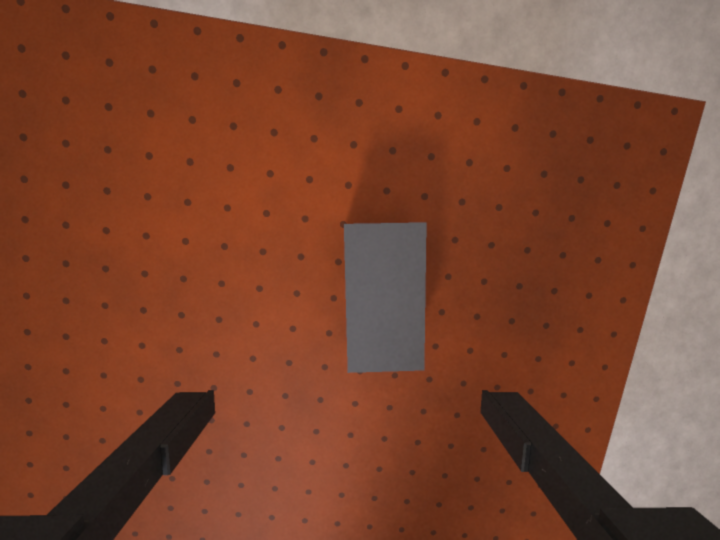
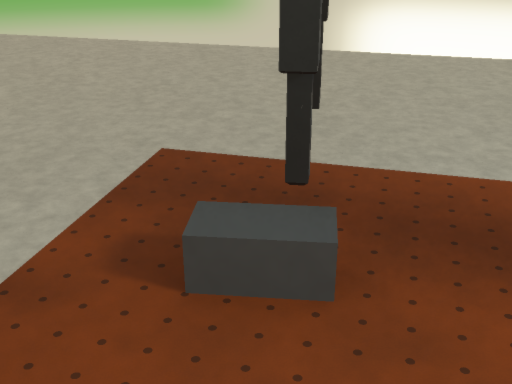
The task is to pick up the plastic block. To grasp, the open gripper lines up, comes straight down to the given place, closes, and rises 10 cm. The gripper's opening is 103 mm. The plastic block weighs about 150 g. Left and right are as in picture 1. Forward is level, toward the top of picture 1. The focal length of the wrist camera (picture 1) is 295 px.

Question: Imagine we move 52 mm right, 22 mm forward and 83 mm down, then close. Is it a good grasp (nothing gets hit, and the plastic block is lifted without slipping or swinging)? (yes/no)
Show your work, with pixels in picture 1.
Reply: Open fingertips: (351, 294) and (506, 295)
Their height above the table: 17 mm
Way in: a finger hits the plastic block at (348, 295).
Answer: no
